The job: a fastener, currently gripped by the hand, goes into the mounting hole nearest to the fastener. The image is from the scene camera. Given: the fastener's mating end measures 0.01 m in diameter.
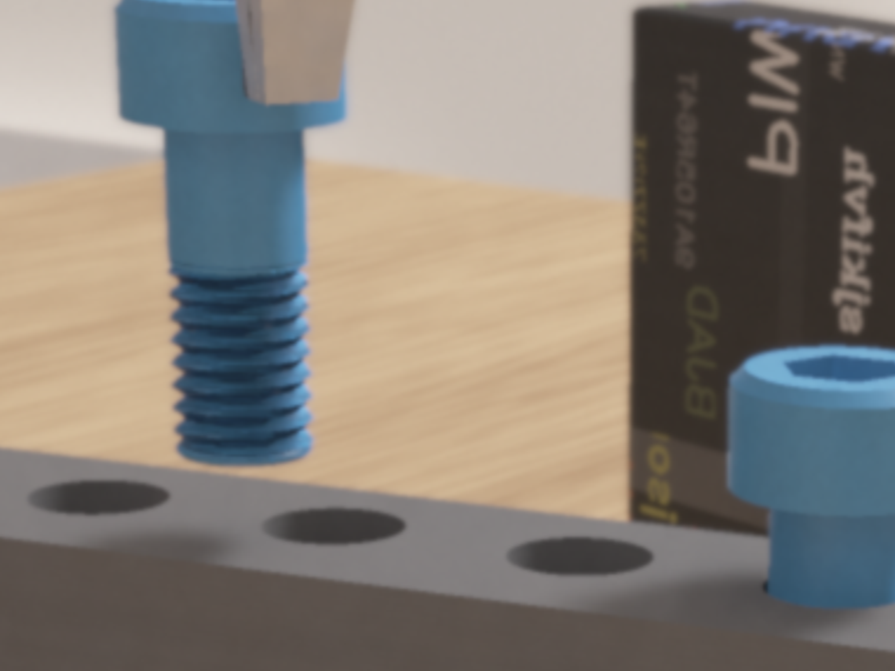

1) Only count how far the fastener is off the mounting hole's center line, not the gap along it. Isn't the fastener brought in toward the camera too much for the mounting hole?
Yes
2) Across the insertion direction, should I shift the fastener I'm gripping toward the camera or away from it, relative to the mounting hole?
I should shift it away from the camera.
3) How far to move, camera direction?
2 mm away from the camera.
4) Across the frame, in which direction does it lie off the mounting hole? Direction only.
left
